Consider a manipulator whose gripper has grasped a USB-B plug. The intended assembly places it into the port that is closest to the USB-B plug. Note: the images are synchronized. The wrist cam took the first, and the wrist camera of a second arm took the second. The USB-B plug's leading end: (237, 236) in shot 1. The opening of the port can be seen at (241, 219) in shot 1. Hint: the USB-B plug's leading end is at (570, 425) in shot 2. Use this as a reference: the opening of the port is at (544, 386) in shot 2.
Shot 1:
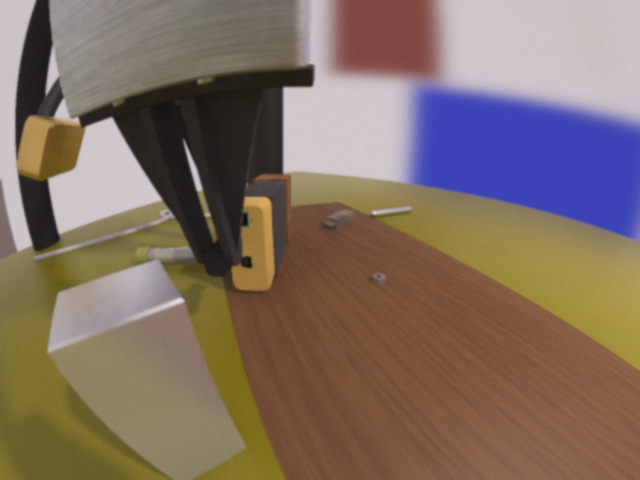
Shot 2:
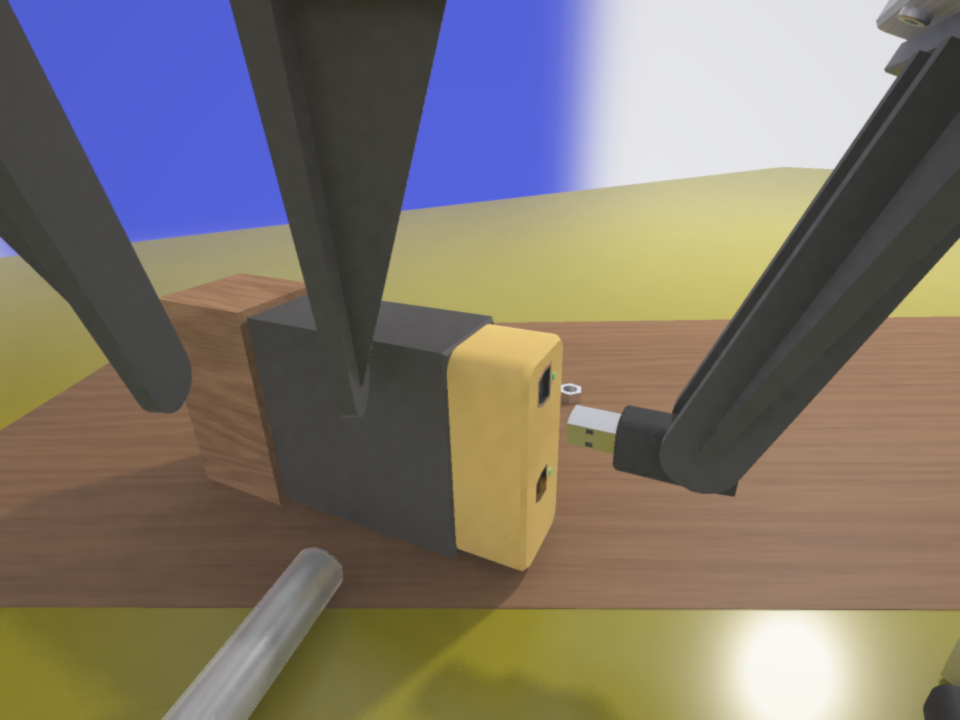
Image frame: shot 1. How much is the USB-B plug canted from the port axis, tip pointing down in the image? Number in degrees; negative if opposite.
0
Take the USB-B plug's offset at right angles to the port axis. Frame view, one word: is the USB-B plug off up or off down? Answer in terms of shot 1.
down
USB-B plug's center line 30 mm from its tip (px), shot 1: (220, 258)
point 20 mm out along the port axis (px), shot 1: (231, 230)
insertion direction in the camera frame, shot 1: [0.00, -0.37, 0.93]
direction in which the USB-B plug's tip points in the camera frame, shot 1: [0.00, -0.37, 0.93]
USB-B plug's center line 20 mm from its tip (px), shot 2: (654, 444)
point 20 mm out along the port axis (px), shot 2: (626, 402)
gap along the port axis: 7 mm
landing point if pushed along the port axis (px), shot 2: (541, 419)
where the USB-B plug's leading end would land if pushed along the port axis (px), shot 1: (240, 232)
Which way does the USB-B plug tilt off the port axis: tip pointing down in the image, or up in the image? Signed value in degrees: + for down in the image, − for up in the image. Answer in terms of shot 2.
0
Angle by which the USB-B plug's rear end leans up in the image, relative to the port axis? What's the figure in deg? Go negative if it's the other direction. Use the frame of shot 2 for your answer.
0
